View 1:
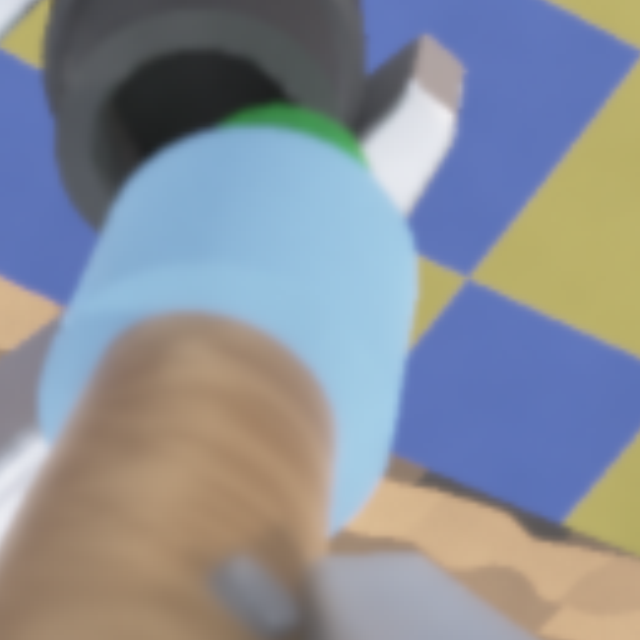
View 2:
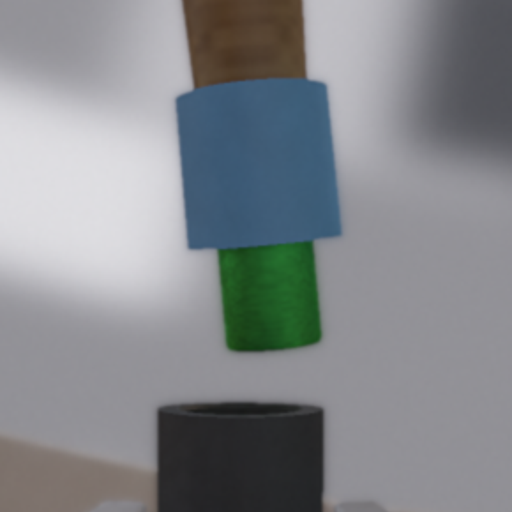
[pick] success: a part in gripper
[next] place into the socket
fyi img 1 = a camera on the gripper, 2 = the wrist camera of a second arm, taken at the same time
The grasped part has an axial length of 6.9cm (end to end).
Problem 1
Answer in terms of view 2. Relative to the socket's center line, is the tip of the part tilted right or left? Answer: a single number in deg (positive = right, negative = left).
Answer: 5.1
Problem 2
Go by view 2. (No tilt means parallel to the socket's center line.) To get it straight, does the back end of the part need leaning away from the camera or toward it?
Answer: Away from the camera
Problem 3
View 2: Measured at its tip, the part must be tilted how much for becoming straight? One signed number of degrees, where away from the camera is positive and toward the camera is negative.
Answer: -5.3°
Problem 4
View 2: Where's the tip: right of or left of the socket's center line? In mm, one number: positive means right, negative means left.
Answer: 2.9
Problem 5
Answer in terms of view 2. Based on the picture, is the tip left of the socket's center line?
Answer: no
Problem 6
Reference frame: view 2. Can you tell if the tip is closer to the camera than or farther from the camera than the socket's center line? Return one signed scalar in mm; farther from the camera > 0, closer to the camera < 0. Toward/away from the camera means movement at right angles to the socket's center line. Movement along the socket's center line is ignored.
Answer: 2.8
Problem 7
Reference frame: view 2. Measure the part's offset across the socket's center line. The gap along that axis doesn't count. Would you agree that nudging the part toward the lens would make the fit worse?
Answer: No
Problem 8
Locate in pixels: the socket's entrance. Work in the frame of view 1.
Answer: (199, 144)
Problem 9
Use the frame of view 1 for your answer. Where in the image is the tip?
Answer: (283, 187)
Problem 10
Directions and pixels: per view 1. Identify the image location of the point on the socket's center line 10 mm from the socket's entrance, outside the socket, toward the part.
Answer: (195, 228)
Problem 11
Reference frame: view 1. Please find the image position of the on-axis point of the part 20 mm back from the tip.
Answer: (223, 387)
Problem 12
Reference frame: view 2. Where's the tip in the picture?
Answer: (274, 345)
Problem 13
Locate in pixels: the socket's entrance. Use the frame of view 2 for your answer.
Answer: (240, 408)
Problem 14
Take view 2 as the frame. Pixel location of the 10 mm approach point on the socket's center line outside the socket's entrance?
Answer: (240, 292)
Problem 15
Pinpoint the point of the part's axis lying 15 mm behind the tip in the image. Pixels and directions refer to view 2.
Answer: (258, 177)
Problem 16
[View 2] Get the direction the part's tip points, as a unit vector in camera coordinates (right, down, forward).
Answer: [0.09, 0.98, -0.16]
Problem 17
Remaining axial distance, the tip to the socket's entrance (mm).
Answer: 5.3 mm
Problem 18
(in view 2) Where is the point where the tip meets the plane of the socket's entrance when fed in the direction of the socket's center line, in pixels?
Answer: (274, 405)
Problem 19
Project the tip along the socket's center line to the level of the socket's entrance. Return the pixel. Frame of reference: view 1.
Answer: (282, 143)
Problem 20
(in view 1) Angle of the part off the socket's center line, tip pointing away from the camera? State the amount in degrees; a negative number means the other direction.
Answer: -0.4
